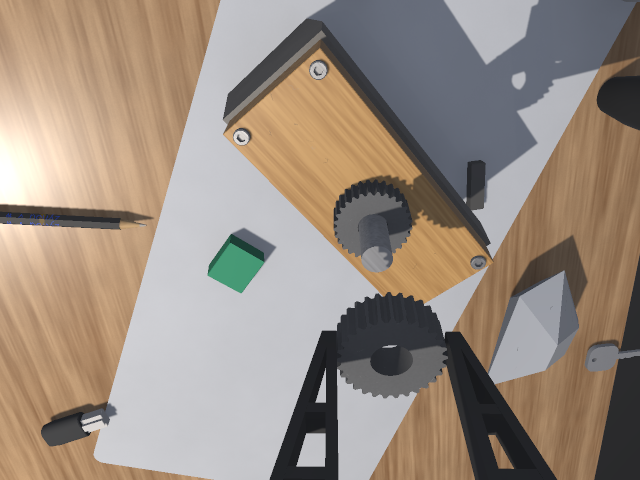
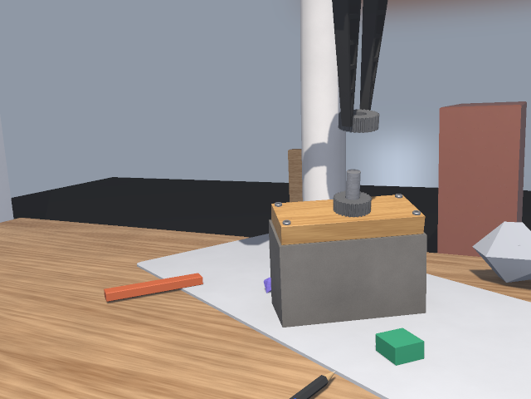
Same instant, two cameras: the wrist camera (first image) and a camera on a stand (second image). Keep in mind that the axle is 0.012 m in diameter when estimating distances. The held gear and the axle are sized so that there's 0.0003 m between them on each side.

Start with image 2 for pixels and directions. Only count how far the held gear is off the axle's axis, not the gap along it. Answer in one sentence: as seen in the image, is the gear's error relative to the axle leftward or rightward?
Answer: Its error is rightward.

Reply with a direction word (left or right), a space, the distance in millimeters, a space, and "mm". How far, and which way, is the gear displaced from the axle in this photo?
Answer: right 2 mm

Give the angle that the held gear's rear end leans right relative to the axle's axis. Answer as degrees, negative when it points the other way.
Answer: 0

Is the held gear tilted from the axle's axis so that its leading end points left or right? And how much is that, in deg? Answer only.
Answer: 0°

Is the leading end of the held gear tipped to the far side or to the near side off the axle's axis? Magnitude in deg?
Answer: 0°

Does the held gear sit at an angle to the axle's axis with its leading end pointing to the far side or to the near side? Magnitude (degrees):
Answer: 0°
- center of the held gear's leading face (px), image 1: [388, 333]
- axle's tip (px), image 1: [377, 259]
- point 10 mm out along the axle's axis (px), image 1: [379, 275]
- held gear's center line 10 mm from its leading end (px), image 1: [390, 356]
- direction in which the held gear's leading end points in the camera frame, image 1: [0.03, -0.54, 0.84]
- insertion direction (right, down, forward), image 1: [0.02, -0.54, 0.84]
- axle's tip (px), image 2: [353, 171]
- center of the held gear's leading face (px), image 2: [358, 127]
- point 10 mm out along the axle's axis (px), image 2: [354, 160]
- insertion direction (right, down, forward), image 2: [0.01, 0.93, 0.37]
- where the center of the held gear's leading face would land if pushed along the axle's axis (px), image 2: [356, 171]
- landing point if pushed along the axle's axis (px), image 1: [378, 263]
